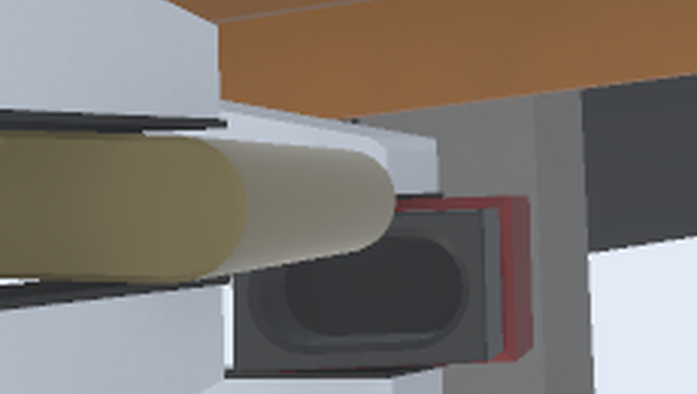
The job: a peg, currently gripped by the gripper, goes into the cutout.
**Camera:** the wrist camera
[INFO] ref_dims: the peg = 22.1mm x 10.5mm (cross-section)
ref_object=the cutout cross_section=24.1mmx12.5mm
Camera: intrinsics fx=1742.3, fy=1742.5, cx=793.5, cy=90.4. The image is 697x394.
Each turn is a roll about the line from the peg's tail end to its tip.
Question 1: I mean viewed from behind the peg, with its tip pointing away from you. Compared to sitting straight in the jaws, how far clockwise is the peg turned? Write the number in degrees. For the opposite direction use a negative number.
4
